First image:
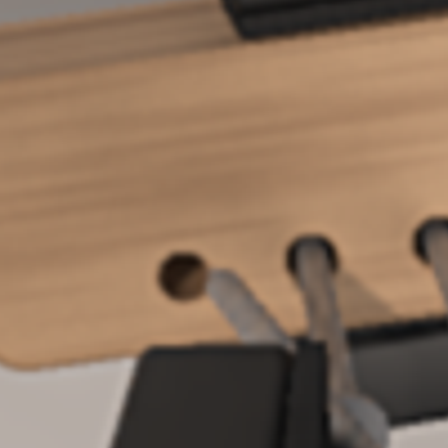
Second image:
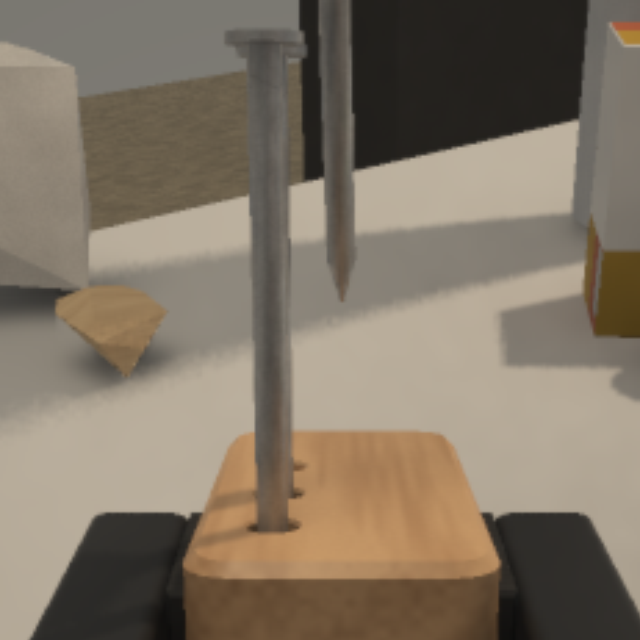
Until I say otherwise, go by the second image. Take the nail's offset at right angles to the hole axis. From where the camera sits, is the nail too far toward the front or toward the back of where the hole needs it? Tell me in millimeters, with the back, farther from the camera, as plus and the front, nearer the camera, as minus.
-3.8 mm
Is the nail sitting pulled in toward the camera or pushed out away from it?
Pulled in toward the camera, 3.8 mm.
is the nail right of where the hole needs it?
yes
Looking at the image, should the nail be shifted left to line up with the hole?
Yes
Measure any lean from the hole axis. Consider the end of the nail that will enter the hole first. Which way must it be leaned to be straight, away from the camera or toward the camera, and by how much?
Toward the camera, 12.8°
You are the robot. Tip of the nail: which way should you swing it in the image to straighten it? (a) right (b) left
b
